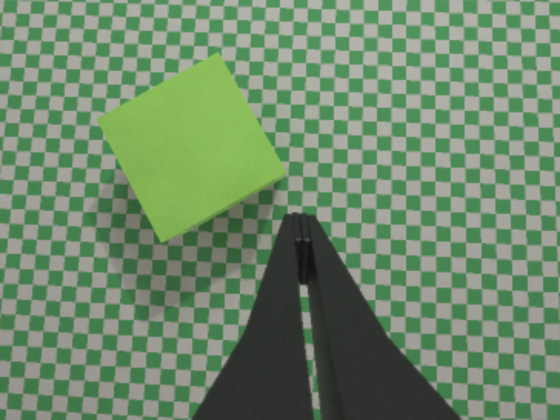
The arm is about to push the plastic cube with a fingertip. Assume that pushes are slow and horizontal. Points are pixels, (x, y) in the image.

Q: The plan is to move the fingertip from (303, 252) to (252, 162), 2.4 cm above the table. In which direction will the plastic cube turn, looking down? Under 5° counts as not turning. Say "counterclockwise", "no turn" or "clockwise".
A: counterclockwise
